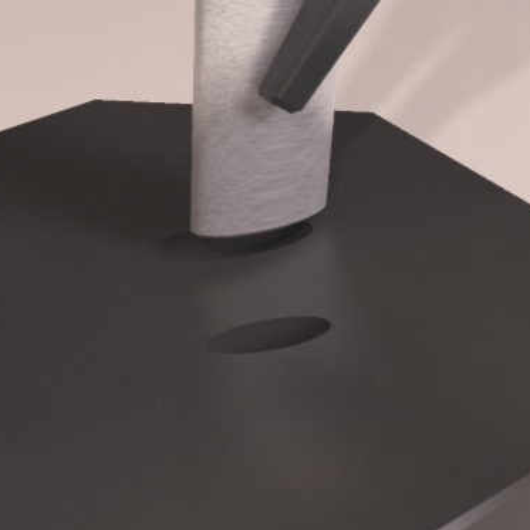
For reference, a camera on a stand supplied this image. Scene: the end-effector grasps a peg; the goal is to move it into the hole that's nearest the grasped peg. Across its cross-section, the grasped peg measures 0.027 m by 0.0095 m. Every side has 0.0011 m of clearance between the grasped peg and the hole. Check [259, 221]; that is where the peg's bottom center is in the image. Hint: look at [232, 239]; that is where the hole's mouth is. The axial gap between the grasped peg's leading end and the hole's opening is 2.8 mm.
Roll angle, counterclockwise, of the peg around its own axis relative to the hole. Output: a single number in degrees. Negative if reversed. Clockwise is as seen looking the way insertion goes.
19
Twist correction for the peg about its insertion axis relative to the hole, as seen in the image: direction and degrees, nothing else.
clockwise 19°
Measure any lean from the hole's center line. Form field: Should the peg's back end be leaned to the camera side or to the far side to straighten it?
The back end should be leaned 2° to the camera side.
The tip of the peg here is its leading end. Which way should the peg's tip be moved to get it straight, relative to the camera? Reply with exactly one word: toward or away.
away
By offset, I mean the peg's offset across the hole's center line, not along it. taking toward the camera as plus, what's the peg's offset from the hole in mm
-1 mm
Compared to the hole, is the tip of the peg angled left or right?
Left.
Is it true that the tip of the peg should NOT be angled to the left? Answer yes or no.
yes
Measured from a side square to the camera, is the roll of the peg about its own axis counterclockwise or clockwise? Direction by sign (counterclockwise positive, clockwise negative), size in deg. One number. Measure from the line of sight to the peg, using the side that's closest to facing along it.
33
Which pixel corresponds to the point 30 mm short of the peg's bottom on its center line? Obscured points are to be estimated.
[268, 60]
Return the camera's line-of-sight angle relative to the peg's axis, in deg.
60 deg
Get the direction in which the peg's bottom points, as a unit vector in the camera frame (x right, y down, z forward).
[-0.12, 0.80, 0.58]
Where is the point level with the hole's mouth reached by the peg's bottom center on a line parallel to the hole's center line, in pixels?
[261, 234]
